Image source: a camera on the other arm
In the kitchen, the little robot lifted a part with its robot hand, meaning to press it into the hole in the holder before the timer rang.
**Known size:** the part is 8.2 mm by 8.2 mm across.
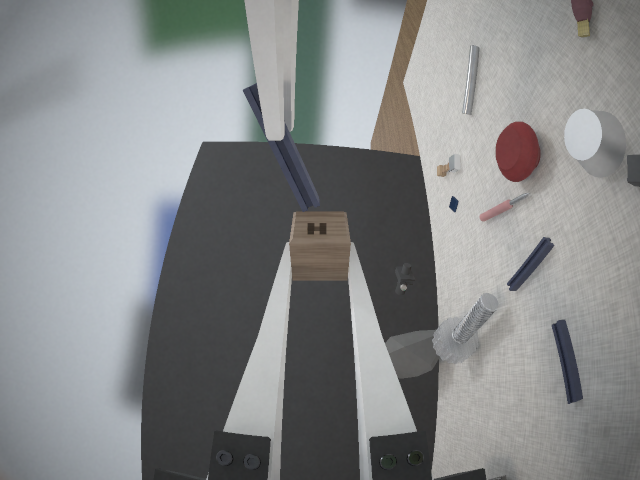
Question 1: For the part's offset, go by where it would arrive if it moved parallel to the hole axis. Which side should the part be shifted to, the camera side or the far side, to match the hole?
The camera side, 5.8 mm.
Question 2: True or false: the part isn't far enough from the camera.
False
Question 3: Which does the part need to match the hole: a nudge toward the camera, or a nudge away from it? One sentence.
It needs a nudge toward the camera.
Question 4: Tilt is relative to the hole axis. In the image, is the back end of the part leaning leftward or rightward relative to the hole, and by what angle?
Leftward, 21°
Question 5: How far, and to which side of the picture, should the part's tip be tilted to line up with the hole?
21° to the left
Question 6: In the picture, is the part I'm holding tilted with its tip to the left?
No
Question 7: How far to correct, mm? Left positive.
-2.4 mm
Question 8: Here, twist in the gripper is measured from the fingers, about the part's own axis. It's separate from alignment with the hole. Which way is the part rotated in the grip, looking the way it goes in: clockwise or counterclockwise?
counterclockwise
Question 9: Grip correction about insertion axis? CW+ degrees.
+14°
